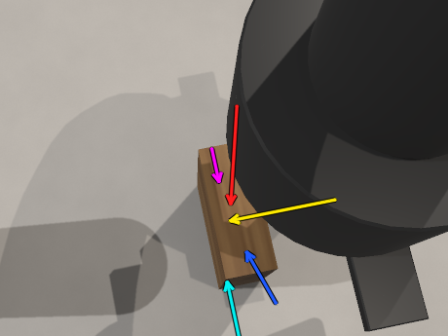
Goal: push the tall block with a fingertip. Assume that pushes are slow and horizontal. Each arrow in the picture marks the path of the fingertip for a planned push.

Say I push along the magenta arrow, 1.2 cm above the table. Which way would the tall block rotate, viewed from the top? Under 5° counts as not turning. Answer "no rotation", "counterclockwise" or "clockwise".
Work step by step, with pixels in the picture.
The push goes from (211, 148) to (218, 181).
In the picture, it goes mostly down.
The center of mass is at (232, 221). Projected to the push's height, it's at (229, 229).
The push's line passes through the center of mass.
Pushing down, through the center of mass, slides it with almost no turn.
Answer: no rotation
